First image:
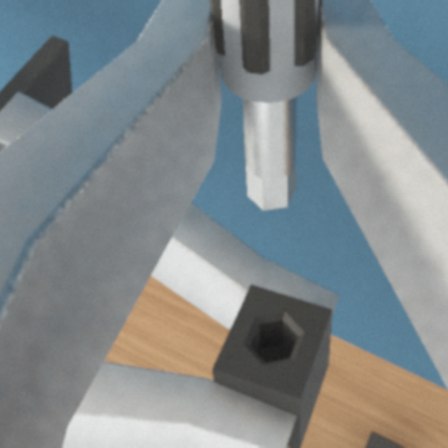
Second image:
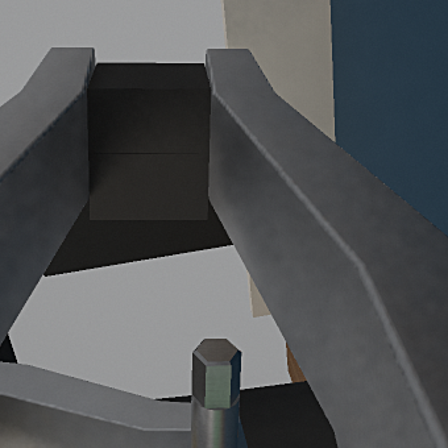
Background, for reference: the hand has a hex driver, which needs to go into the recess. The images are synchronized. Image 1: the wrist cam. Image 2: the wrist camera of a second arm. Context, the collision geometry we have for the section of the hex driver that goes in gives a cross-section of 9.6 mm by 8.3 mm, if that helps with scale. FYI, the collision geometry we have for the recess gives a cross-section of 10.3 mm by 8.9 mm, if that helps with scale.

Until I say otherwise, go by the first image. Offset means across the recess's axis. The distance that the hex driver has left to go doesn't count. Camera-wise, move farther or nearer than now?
Nearer
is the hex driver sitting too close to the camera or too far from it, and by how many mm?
too far from the camera, 14 mm
